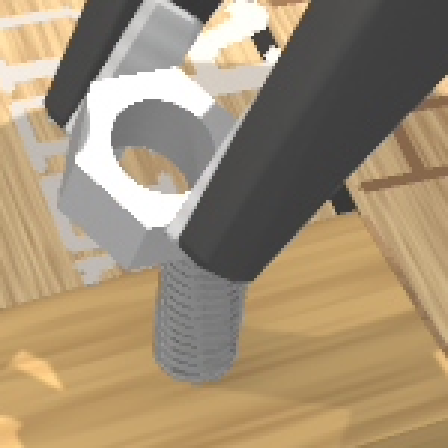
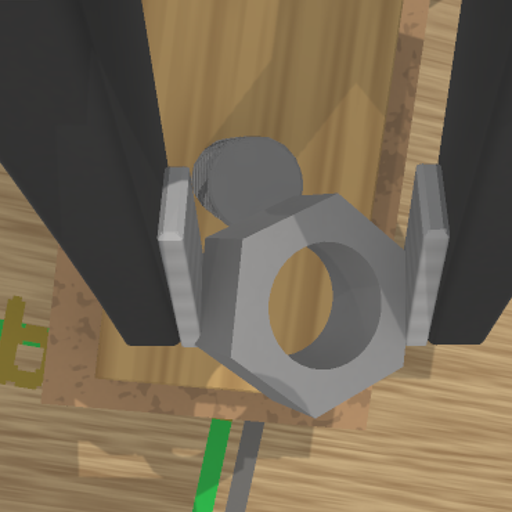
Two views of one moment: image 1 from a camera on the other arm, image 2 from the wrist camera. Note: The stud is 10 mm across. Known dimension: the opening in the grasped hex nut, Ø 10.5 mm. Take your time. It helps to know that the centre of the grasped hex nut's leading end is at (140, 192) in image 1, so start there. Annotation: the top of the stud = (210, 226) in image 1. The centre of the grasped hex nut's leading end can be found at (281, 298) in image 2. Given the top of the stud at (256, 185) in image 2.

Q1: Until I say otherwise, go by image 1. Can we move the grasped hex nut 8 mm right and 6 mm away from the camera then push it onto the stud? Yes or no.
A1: No. Swing the grasped hex nut's back end 12 degrees left and 10 degrees away from the camera, pivoting on its leading end. Then make that move, and push it straight on.
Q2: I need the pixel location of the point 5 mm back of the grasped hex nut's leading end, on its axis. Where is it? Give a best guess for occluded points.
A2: (153, 166)
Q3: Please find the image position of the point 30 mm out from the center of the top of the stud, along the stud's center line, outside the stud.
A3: (240, 2)
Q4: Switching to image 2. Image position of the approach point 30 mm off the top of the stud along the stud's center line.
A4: (323, 201)
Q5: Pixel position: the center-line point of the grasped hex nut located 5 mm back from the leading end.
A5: (307, 302)
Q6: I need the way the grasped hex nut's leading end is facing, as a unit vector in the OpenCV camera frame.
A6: [-0.42, -0.04, 0.90]
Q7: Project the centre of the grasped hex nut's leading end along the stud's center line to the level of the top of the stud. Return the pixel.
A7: (263, 281)
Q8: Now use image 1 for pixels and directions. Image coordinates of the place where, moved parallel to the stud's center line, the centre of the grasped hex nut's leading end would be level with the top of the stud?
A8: (134, 262)
